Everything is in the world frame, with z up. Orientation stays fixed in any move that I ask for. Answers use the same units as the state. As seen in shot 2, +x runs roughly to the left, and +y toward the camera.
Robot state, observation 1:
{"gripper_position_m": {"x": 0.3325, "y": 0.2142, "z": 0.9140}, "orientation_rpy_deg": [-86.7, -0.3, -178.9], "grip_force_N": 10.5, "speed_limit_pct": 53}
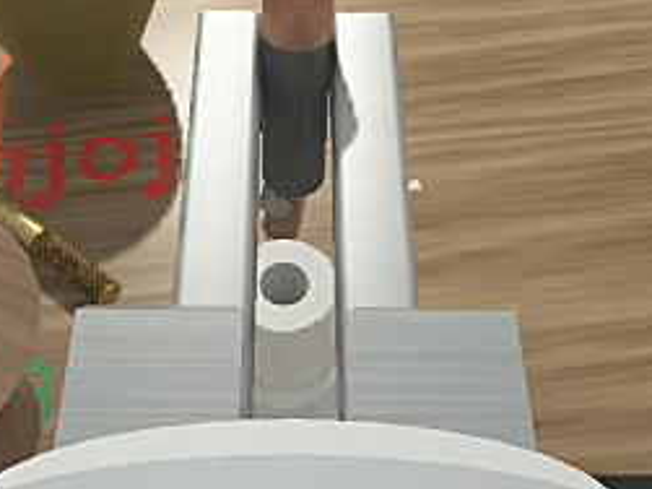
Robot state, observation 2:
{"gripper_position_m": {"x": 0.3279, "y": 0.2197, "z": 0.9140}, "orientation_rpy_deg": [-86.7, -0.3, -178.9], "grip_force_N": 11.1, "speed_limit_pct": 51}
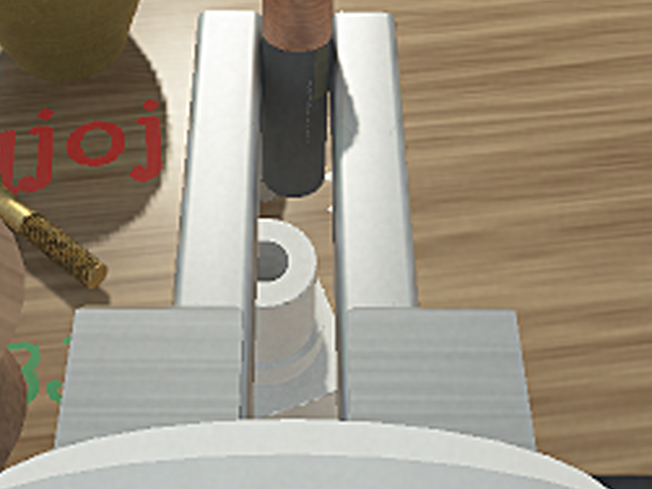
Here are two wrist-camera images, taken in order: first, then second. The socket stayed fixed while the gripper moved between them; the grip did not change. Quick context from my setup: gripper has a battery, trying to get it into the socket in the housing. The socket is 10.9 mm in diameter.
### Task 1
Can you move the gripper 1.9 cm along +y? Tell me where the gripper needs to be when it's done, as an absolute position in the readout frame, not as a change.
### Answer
{"x": 0.3279, "y": 0.2387, "z": 0.9140}

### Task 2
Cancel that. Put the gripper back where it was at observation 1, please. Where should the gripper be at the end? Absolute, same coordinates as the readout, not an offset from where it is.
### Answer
{"x": 0.3325, "y": 0.2142, "z": 0.9140}
